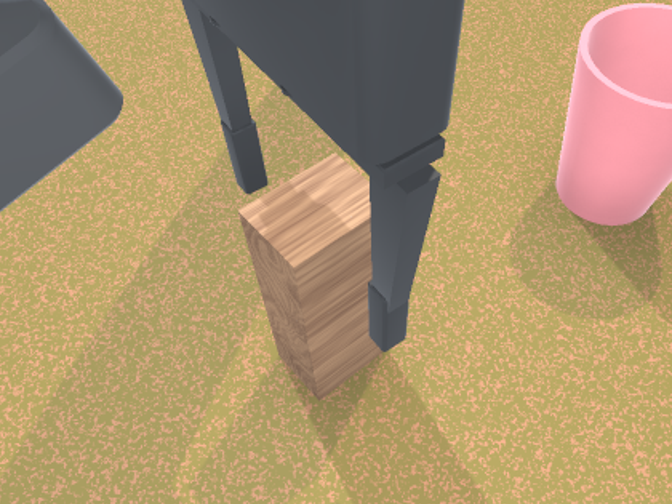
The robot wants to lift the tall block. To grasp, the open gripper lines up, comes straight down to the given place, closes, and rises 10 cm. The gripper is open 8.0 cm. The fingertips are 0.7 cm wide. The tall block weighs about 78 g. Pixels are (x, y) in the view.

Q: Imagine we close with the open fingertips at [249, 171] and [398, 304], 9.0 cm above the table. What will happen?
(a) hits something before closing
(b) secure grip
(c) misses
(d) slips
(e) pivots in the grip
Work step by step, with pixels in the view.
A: Way in: clear.
The fingers overlap it by 1.2 cm from their tips.
Width at the pads: 3.0 cm
Once gripped, the pads press on it head-on.
Weight: about 78 g
Center of mass: [326, 292], 0.2 cm horizontally from the middle of where it's gripped
The pads can hold that.
Answer: b
